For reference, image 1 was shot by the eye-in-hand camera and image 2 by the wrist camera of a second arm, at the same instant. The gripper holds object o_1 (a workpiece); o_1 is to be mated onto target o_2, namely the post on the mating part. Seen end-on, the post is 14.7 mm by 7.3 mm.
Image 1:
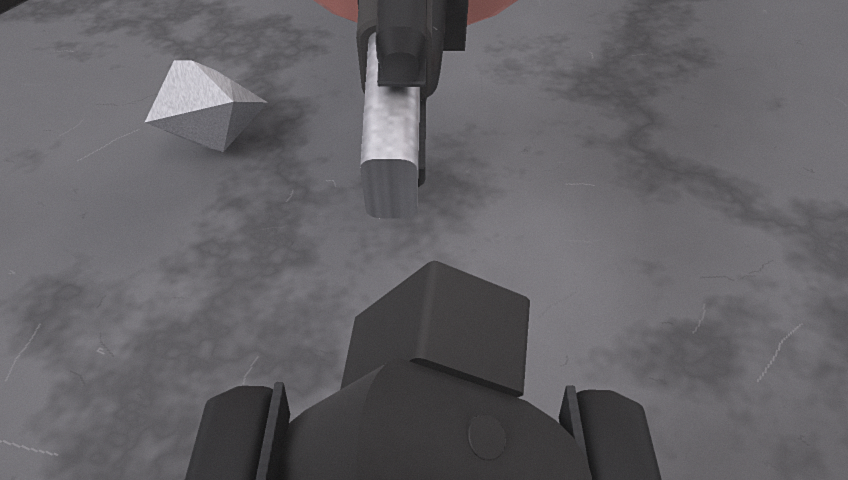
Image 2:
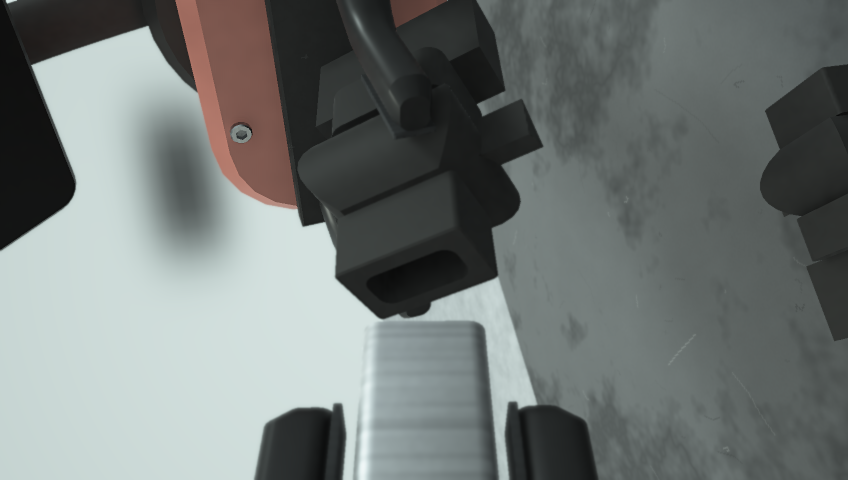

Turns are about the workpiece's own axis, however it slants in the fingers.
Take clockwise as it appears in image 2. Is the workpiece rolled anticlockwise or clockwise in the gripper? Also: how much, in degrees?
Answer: Anticlockwise, 29°

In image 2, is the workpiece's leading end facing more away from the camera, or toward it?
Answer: Toward

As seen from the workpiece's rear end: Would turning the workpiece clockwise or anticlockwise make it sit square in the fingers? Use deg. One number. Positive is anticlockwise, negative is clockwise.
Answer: 29
